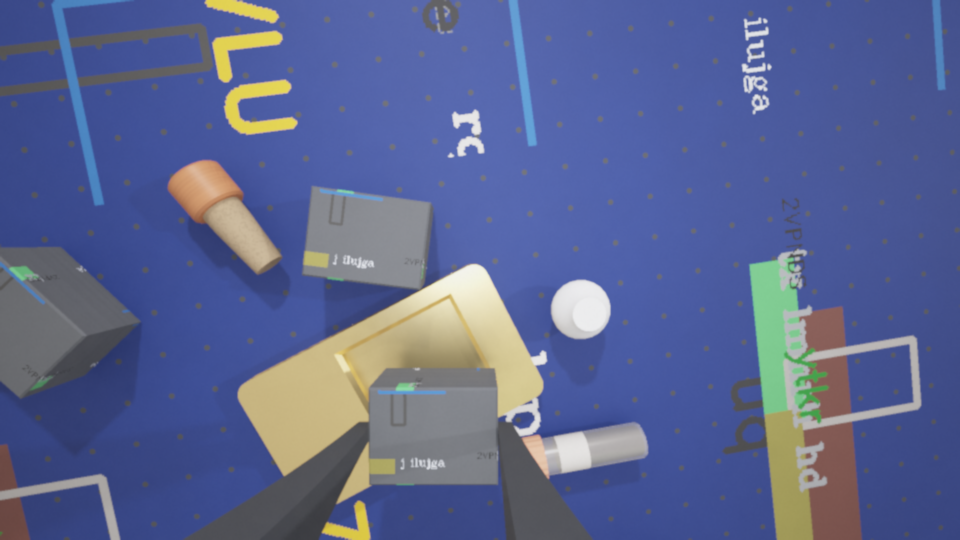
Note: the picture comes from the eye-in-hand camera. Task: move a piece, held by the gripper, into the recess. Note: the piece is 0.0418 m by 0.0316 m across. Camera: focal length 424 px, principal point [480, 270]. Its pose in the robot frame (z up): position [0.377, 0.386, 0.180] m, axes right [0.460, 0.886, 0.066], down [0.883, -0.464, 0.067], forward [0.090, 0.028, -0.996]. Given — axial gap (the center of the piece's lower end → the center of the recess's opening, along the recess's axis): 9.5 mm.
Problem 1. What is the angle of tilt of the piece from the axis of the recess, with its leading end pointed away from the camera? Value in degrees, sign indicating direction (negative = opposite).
2
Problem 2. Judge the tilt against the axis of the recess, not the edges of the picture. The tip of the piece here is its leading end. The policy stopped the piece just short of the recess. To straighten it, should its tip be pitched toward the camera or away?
Its tip should be pitched toward the camera.
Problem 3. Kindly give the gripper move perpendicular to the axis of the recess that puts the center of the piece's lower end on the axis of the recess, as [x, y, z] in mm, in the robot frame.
[-15.7, -2.5, 0.0]
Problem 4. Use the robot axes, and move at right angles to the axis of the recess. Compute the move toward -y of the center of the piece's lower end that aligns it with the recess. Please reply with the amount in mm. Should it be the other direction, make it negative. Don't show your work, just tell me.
2.5
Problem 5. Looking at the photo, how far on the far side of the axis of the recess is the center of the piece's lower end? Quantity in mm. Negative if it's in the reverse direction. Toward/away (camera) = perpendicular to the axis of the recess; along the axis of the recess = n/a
11.1
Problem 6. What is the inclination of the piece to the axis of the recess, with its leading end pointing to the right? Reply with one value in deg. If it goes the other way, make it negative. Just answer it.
4
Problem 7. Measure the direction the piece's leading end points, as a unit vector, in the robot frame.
[0.08, 0.03, -1.00]
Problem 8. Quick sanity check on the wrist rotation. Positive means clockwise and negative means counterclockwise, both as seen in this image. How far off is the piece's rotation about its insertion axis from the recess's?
28°
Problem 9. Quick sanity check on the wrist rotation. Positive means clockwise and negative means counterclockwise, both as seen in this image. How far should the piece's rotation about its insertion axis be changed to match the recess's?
-28°
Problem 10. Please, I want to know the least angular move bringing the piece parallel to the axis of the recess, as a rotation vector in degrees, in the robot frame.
[-2, 4, 0]
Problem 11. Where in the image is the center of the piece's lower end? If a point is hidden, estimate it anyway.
[440, 408]
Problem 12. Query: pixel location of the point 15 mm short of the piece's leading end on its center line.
[436, 423]
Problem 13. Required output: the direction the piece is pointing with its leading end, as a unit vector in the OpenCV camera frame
[0.00, -0.02, 1.00]
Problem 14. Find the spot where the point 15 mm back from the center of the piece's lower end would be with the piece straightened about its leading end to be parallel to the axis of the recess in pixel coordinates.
[439, 425]
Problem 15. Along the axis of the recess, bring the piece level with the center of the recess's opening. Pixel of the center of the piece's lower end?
[441, 399]
